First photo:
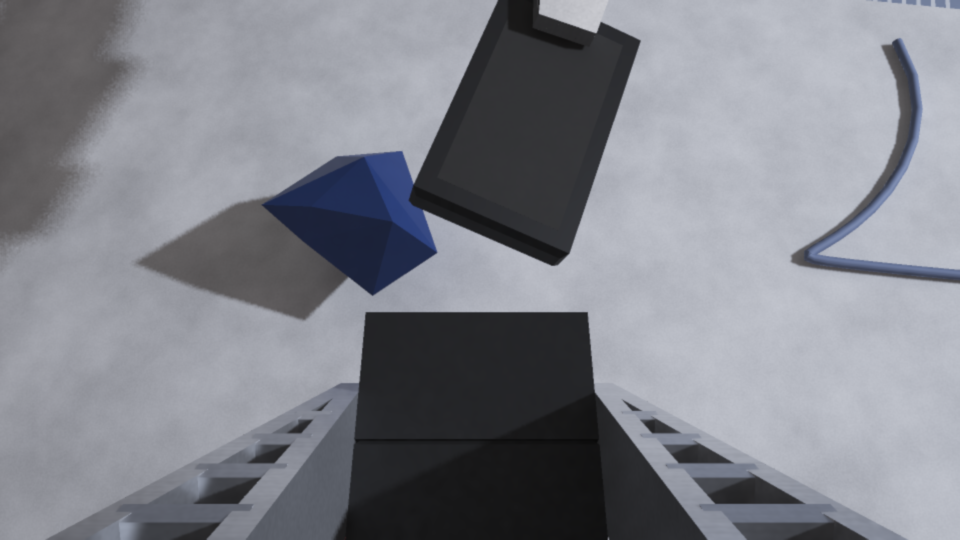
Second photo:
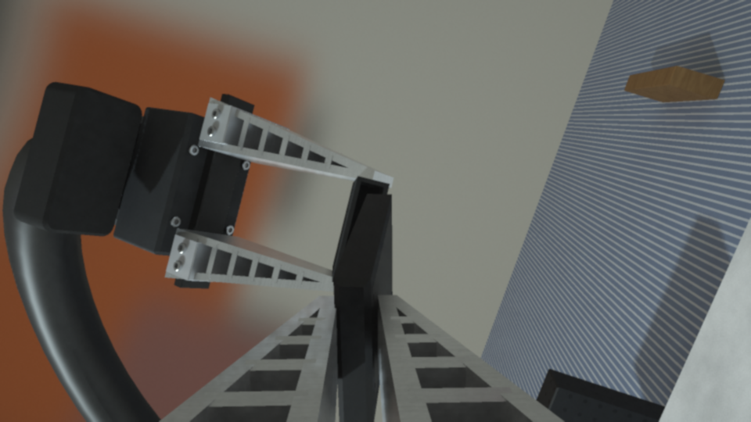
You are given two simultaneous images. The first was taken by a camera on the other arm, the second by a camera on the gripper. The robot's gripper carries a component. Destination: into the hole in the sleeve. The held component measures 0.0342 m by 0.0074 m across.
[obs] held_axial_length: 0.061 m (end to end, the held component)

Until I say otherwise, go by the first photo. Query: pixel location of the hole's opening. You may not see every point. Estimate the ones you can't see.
x=476, y=326
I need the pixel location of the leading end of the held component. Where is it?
x=485, y=231
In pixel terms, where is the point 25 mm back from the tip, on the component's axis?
x=524, y=135
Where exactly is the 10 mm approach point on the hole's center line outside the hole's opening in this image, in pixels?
x=476, y=277
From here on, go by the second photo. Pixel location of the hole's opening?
x=361, y=232
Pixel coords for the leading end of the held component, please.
x=380, y=245
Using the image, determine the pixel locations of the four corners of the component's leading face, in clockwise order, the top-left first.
x=372, y=196, x=387, y=197, x=388, y=292, x=373, y=291
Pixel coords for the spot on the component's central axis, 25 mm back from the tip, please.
x=372, y=280
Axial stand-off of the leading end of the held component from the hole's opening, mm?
23.5 mm
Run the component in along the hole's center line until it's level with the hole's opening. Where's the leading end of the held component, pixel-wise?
x=374, y=241
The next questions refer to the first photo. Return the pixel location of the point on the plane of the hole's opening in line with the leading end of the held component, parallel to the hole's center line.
x=486, y=338
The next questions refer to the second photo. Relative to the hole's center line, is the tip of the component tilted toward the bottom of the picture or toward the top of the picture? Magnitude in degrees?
up, 17.8°
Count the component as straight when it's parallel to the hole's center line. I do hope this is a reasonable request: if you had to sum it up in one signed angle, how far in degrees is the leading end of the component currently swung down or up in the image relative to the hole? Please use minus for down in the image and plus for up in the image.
+17.8°
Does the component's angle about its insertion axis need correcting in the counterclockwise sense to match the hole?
No.
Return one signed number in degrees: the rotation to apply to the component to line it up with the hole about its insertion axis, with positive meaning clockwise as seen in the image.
14.4
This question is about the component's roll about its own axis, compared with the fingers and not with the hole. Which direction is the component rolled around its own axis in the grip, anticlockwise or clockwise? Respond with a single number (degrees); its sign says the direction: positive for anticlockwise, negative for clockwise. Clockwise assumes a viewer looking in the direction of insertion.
1.0
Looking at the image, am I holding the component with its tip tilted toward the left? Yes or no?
No
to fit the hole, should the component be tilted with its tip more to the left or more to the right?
left
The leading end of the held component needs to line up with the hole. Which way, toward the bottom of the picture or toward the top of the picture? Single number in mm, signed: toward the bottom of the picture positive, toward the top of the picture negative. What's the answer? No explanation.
-3.1
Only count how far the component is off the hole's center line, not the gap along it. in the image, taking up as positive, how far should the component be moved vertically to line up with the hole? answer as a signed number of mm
+3.1 mm
